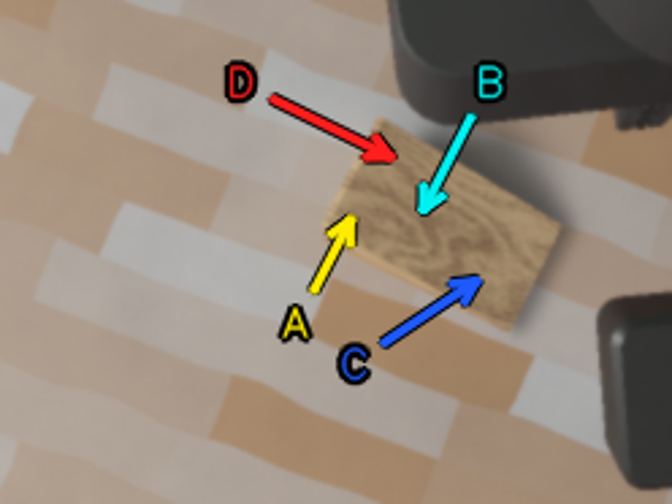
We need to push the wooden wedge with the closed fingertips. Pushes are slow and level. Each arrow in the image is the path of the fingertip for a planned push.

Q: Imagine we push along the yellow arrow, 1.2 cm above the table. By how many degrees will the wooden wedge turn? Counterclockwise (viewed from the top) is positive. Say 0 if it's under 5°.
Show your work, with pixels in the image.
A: The push goes from [314, 290] to [350, 219].
In the image, it goes mostly up.
The center of mass is at [418, 216].
The push's line passes left of the center of mass.
Pushing up, left of the center of mass, turns it clockwise.
Answer: -20
